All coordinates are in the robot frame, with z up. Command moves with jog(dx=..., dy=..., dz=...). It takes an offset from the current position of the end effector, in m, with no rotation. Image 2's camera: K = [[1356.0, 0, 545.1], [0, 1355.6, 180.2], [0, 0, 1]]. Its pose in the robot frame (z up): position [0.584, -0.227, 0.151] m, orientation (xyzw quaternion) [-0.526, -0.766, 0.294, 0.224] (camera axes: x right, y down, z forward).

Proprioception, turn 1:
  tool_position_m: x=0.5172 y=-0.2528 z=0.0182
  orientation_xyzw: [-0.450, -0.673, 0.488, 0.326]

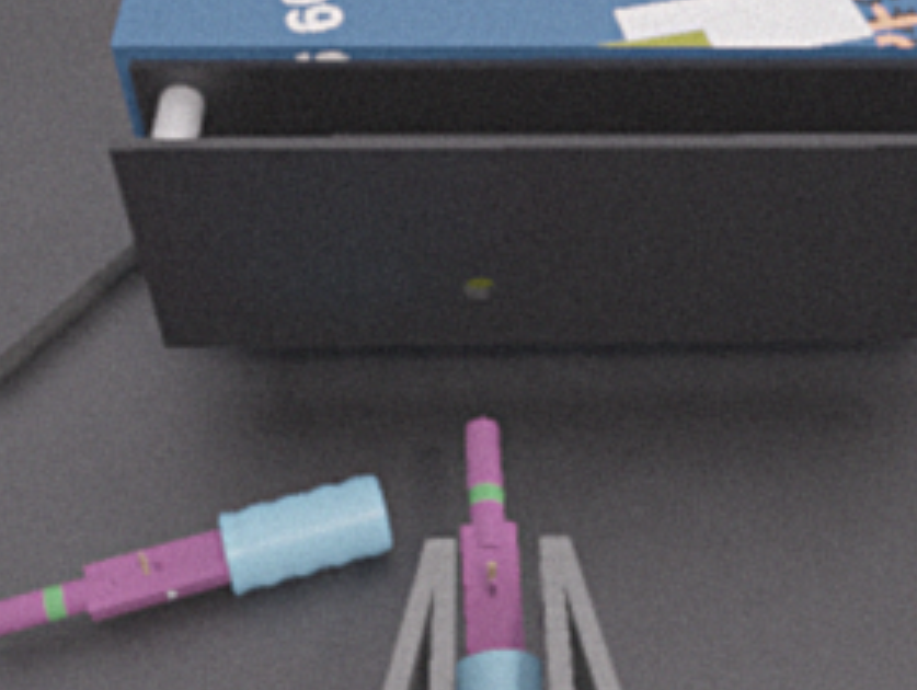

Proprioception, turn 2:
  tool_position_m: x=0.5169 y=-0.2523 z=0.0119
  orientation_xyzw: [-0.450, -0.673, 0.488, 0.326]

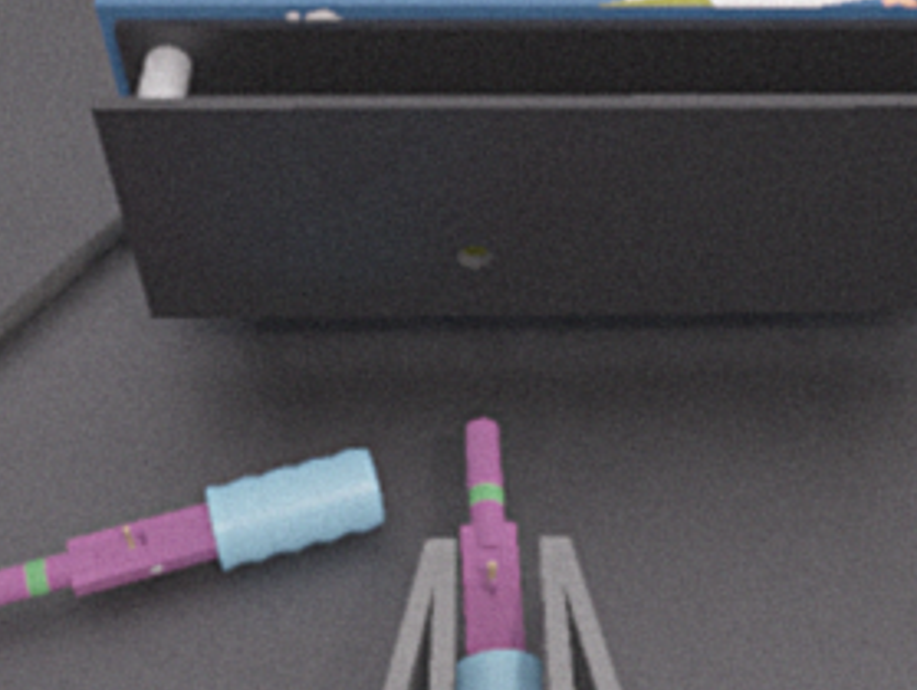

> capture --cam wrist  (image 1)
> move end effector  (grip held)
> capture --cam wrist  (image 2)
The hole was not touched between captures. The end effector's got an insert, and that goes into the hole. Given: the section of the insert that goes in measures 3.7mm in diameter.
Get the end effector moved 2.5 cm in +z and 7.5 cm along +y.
jog(dx=0.0000, dy=0.0750, dz=0.0250)
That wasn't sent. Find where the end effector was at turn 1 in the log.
x=0.5172 y=-0.2528 z=0.0182
